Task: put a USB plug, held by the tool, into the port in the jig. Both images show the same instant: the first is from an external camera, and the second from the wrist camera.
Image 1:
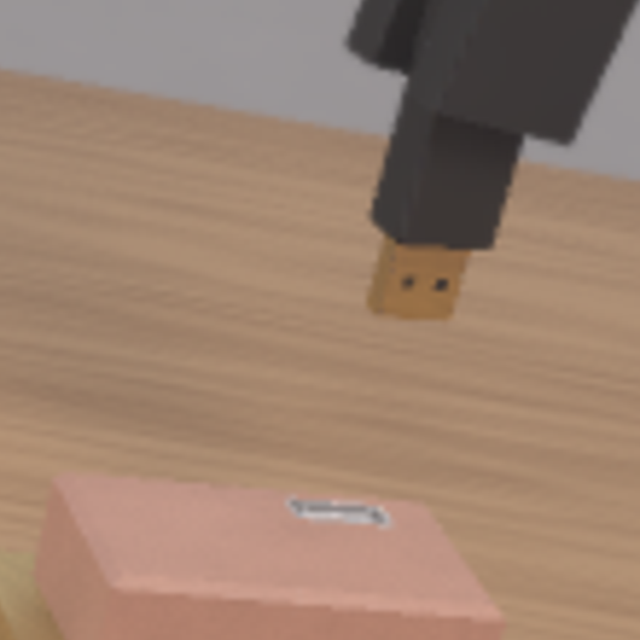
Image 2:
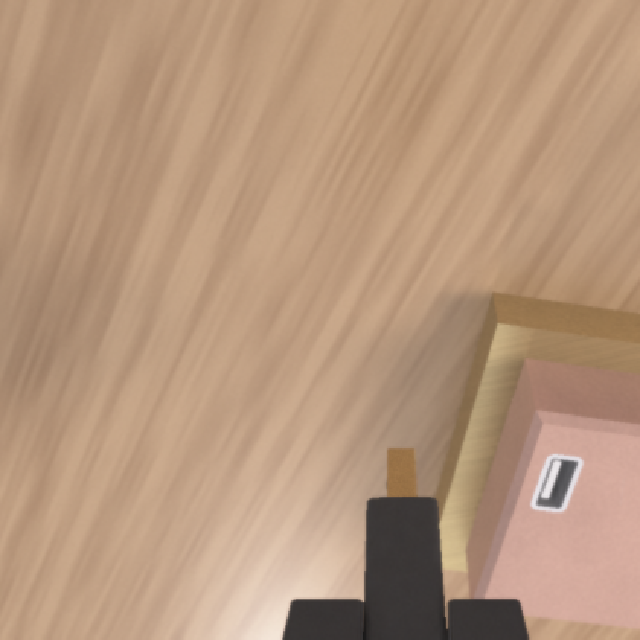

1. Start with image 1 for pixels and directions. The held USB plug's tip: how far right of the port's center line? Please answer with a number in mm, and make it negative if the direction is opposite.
2.8

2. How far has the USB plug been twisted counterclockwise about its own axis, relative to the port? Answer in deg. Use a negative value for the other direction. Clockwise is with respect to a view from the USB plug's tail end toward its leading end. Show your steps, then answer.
Across its leading end, its midline runs from (370, 311) to (444, 316)
Matched to the port, that would run from (367, 309) to (447, 319)
So it's rolled about 10° counterclockwise
Answer: 10

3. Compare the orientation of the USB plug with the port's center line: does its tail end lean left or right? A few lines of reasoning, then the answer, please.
Leading end at (407, 314)
20 mm back along its center line: (444, 183)
If it were straight, that would be at (439, 183)
The difference has a component of 5.2 px right
At about 7.16 px/mm, that's 5.2 / 7.16 = 0.7 mm
Its tail end leans asin(0.7 / 20) = 2° that way, so its leading end points left
Answer: right

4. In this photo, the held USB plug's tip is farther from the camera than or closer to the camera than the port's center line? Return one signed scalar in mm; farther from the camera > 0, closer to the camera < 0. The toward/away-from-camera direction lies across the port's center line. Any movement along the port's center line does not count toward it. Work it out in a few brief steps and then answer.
Image 1: leading end at (407, 314), port at (339, 512)
Image 2: leading end at (400, 476), port at (556, 483)
Let g be the gap along the axis, d the offset away from image 1's camera, and s the offset to the right in image 1
s ≈ 2.8 mm
In image 1 it looks 29.9 mm out along the axis: 0.93 g + 0.36 d = 29.9
In image 2 it looks -5.1 mm out along the axis: 0.73 g - 0.47 d - 0.49 s = -5.1
Solving: g = 18.2 mm, d = 36.1 mm
Answer: 36.1
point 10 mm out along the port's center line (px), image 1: (354, 446)
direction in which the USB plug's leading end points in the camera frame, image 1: [-0.16, 0.88, 0.44]
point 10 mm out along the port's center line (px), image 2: (565, 526)
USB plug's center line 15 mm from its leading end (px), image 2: (402, 550)
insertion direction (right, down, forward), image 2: [-0.01, -0.47, 0.88]
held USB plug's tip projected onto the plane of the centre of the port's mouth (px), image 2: (399, 399)
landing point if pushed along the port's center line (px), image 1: (379, 430)

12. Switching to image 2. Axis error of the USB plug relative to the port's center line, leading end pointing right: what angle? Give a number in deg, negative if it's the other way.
-1

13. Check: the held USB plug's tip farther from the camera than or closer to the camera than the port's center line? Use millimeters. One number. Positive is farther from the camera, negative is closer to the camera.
-24.5
